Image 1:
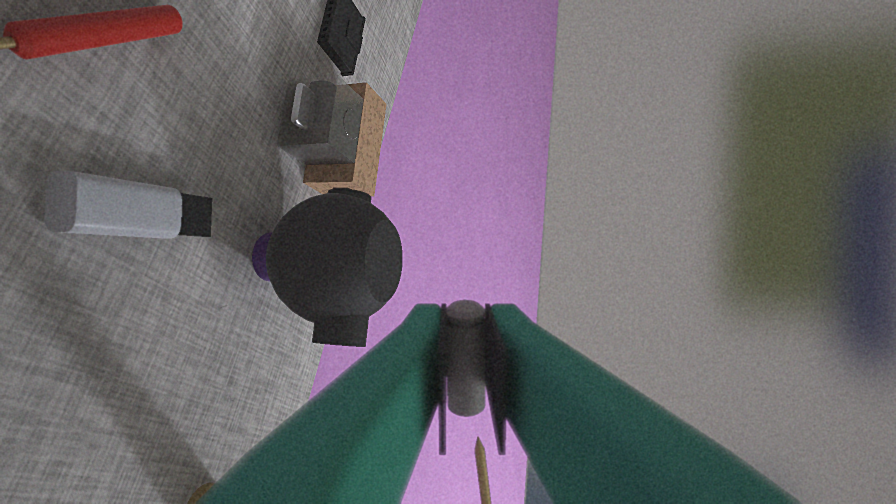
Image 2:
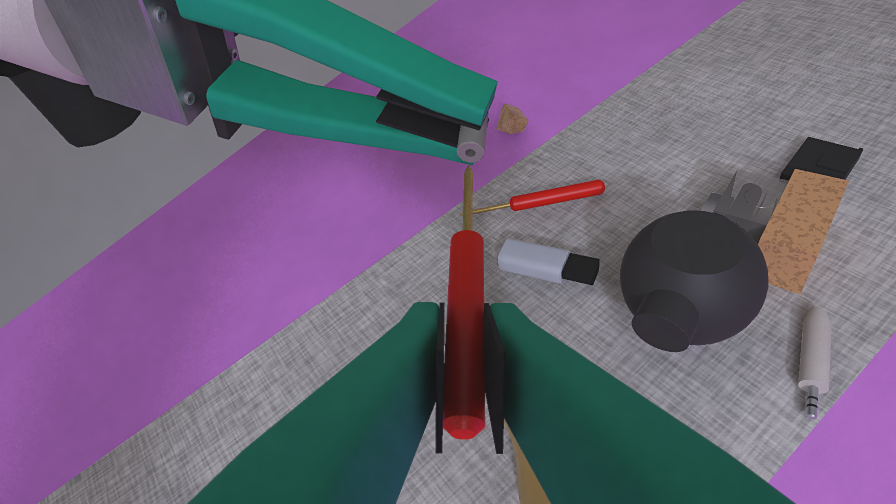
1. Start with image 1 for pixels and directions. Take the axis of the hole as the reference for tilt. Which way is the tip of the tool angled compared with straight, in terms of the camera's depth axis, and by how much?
Toward the camera, 4°

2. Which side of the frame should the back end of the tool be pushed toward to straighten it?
Left

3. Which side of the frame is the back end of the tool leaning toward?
Right

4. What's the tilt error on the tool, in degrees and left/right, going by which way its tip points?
5° left

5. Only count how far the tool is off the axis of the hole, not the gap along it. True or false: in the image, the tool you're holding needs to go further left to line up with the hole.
True
